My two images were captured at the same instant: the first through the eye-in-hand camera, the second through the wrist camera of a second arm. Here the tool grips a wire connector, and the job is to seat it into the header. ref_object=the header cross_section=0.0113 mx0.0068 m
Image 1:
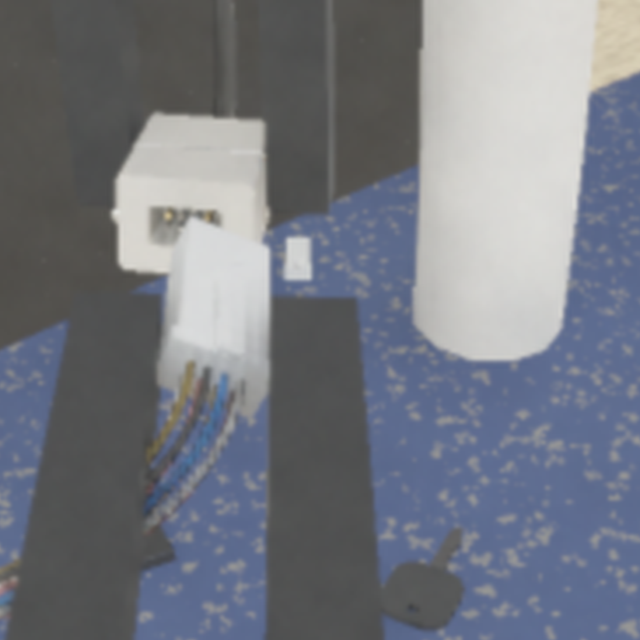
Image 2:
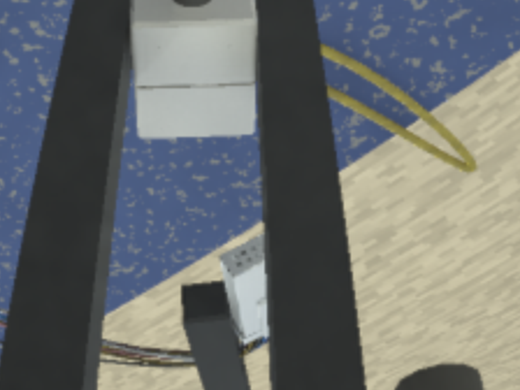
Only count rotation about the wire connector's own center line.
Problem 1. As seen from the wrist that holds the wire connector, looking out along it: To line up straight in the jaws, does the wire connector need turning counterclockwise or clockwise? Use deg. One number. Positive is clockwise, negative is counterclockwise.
-24
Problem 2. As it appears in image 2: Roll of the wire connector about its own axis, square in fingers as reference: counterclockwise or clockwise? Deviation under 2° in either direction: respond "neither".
Counterclockwise
